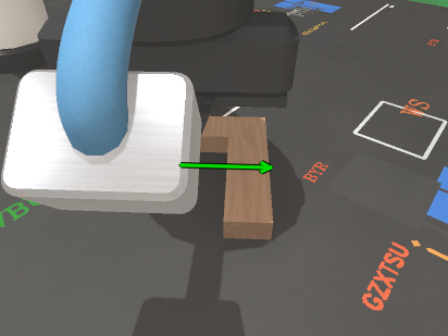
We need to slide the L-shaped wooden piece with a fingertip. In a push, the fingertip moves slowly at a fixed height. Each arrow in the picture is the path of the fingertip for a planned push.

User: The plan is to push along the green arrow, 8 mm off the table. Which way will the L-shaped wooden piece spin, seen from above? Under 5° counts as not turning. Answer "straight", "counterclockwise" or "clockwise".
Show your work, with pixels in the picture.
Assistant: The push goes from (181, 165) to (270, 167).
In the picture, it goes mostly right.
The center of mass is at (226, 155).
The push's line passes below the center of mass.
Pushing right, below the center of mass, turns it counterclockwise.
Answer: counterclockwise
